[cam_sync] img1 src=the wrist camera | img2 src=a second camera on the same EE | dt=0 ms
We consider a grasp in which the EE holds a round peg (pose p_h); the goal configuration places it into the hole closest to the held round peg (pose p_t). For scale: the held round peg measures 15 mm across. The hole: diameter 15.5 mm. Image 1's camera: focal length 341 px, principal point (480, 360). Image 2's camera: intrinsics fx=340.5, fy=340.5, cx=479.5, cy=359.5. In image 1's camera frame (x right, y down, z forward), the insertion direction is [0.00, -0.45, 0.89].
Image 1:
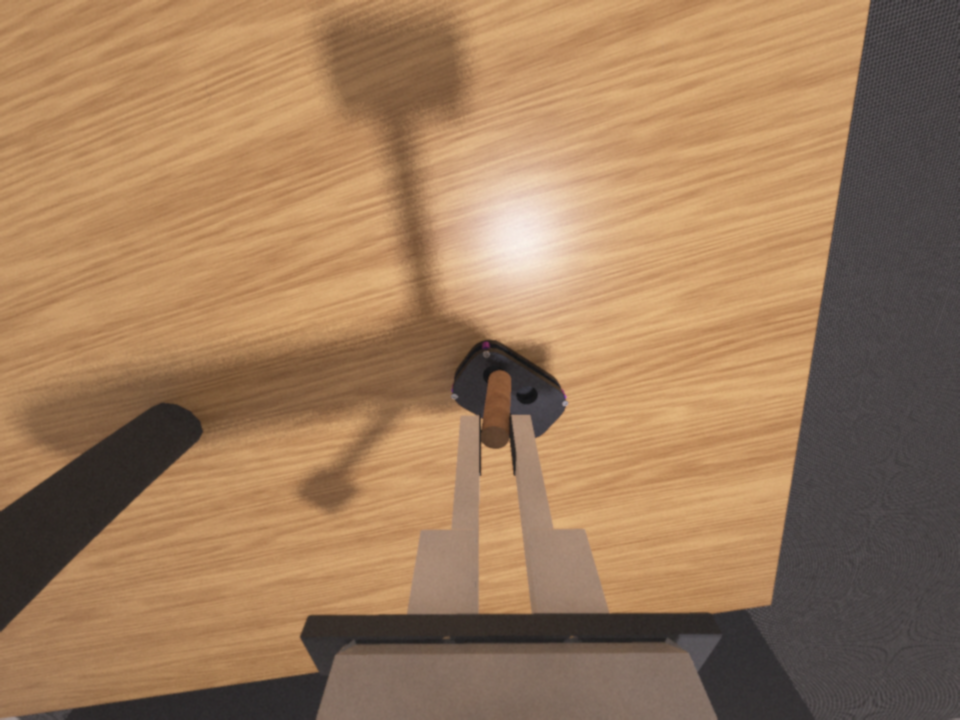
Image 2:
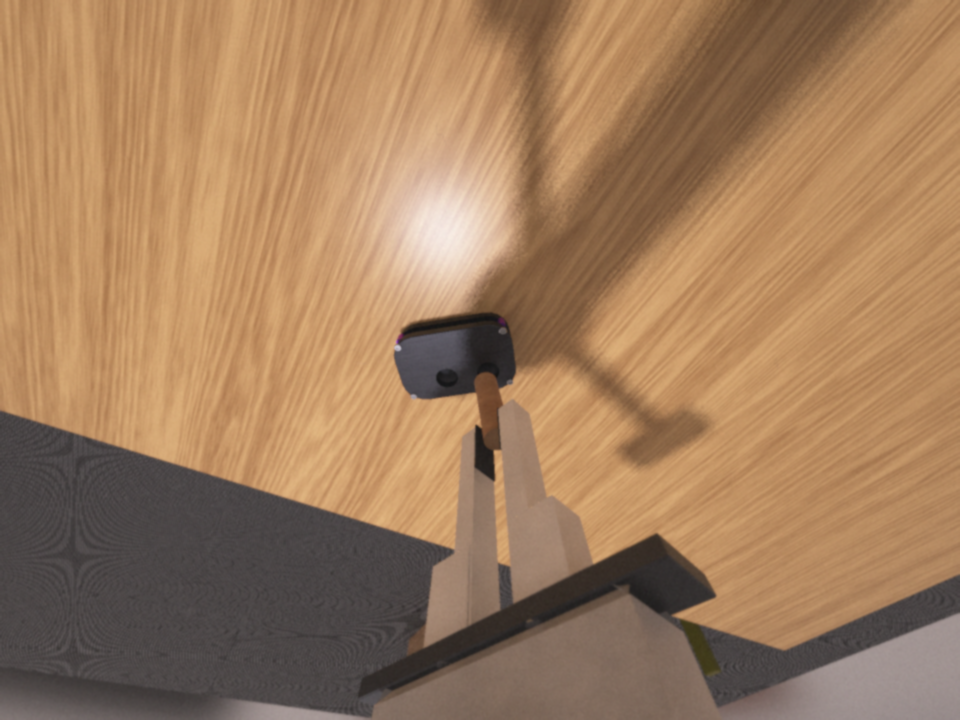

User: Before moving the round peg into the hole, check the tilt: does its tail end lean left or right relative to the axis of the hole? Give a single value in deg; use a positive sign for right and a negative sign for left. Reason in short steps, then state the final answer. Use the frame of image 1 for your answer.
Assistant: Leading end at (499, 380)
50 mm back along its center line: (495, 426)
If it were straight, that would be at (504, 426)
The difference has a component of 9.1 px left
At about 1.85 px/mm, that's 9.1 / 1.85 = 4.9 mm
Its tail end leans asin(4.9 / 50) = 6° that way, so its leading end points right
=> -6

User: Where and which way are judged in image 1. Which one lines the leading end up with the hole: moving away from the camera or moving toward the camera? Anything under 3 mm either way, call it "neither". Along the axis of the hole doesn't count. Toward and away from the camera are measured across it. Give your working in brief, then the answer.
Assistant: Image 1: leading end at (499, 380), hole at (493, 375)
Image 2: leading end at (485, 382), hole at (488, 371)
Let g be the gap along the axis, d the offset away from image 1's camera, and s the offset to the right in image 1
s ≈ 3.8 mm
In image 1 it looks 3.6 mm out along the axis: 0.49 g + 0.87 d - 0.01 s = 3.6
In image 2 it looks 6.7 mm out along the axis: 0.54 g - 0.6 d + 0.59 s = 6.7
Solving: g = 7.9 mm, d = -0.3 mm
=> neither
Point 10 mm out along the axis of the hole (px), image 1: (494, 382)
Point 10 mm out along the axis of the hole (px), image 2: (489, 380)
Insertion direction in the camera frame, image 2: [-0.03, -0.51, 0.86]
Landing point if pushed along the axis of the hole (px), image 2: (485, 375)
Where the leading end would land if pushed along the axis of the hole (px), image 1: (499, 374)

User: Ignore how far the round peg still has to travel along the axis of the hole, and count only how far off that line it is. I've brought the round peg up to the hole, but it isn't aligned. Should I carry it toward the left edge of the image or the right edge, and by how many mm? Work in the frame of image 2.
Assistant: The right edge, 2.5 mm

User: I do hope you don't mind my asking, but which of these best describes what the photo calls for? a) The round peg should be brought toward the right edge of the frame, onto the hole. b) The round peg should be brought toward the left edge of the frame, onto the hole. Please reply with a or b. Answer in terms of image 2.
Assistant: a

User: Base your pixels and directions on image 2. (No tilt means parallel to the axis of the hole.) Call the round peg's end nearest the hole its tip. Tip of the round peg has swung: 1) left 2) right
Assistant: 1

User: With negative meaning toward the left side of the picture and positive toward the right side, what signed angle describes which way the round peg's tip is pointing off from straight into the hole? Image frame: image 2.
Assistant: -4°

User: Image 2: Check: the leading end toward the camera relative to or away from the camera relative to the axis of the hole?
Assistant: Away
